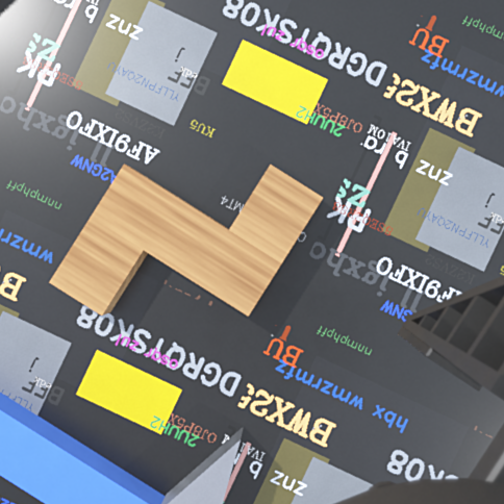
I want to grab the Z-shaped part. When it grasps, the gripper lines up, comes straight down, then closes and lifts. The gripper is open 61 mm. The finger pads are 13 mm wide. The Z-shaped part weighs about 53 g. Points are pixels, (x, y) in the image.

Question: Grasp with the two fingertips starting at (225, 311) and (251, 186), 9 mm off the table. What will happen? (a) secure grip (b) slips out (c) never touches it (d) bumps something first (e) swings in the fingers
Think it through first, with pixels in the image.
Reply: Way in: a finger hits the Z-shaped part at (263, 184).
Answer: d
